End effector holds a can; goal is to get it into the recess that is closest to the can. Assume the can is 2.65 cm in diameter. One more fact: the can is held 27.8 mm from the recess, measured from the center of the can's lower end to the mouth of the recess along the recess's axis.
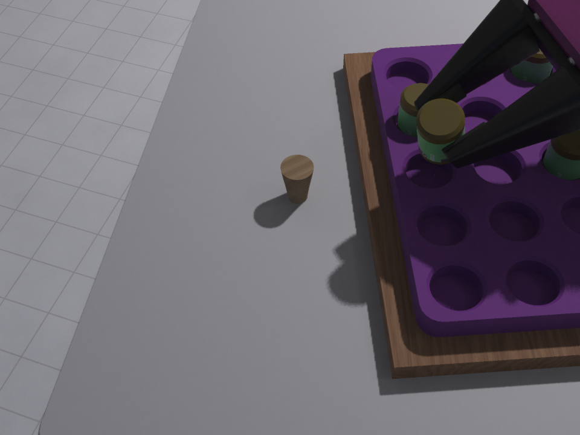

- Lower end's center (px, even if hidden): (441, 145)
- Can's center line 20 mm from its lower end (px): (440, 129)
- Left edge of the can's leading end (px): (422, 143)
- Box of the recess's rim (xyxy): [405, 150, 453, 186]
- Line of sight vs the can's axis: 28°
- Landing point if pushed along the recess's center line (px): (435, 176)
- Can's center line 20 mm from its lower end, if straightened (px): (446, 122)
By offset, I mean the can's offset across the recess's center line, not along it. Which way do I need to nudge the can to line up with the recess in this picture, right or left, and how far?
Left, 4.2 mm
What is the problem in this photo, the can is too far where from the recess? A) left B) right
B
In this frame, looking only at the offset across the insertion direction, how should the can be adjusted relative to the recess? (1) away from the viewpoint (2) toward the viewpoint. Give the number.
1
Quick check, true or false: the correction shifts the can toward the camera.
False
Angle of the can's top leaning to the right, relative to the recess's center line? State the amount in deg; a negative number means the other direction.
-6
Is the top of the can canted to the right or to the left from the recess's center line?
Left
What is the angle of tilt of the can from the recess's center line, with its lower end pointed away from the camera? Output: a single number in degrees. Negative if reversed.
16
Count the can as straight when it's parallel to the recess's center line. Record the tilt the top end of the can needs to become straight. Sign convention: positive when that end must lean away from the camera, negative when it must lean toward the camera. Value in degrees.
16°
